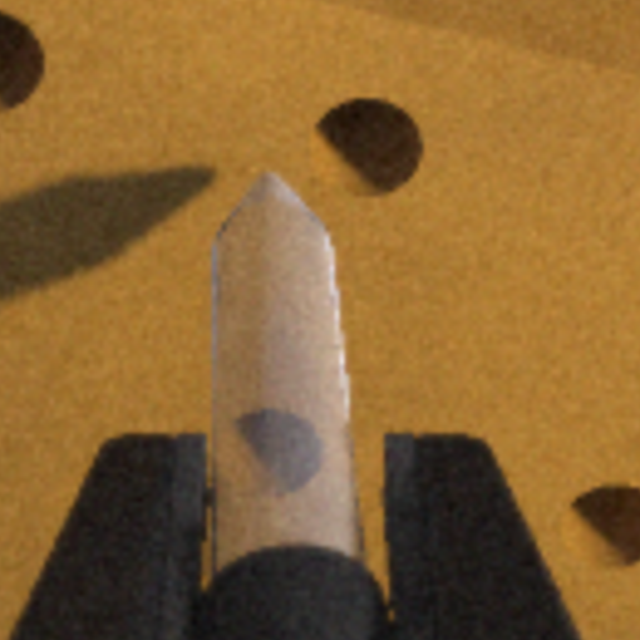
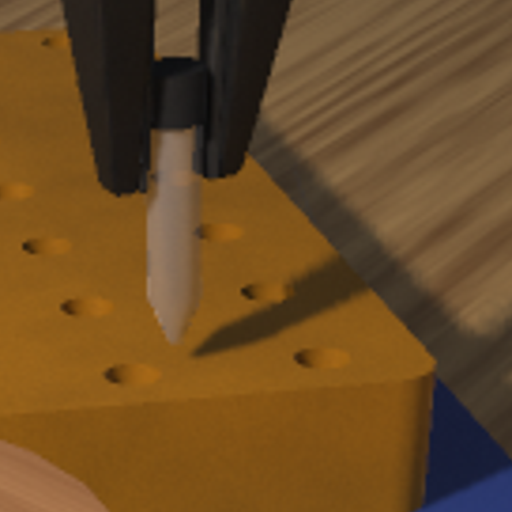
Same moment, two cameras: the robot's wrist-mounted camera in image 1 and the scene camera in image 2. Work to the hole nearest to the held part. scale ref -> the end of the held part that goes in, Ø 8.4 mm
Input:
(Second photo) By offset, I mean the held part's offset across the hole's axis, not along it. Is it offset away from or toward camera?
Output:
Away
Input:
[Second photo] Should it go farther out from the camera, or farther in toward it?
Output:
Farther in toward the camera, 4.1 mm.
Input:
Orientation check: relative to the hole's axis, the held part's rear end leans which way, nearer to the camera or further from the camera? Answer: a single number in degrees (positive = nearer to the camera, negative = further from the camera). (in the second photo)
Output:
1
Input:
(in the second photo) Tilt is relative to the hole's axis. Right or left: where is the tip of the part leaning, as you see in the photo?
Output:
right
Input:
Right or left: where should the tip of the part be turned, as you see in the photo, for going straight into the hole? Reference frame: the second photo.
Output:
left
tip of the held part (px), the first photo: (268, 184)
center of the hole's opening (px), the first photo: (365, 148)
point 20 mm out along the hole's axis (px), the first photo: (381, 335)
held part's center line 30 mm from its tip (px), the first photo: (286, 531)
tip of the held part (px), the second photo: (175, 341)
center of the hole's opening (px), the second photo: (132, 374)
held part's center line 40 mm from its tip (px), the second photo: (172, 89)
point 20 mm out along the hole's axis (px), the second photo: (137, 250)
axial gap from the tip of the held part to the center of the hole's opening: 3.9 mm
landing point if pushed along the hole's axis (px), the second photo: (174, 365)
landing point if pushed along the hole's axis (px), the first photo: (269, 152)
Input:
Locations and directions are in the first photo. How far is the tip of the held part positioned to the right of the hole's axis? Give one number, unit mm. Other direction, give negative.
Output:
-7.6
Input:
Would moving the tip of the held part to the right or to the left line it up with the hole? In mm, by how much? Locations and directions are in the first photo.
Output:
right, 7.6 mm
